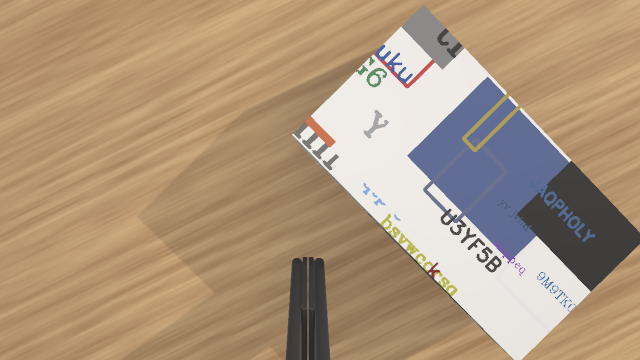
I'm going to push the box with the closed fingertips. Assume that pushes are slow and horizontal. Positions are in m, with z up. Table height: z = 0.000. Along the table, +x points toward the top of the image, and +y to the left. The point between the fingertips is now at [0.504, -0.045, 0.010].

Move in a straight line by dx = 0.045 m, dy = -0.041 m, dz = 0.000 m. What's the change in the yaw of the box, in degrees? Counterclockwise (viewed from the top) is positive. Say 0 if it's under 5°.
-38

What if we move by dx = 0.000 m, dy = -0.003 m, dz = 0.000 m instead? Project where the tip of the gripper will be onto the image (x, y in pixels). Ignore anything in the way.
[318, 289]

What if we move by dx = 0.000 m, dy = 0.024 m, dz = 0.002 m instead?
[232, 292]
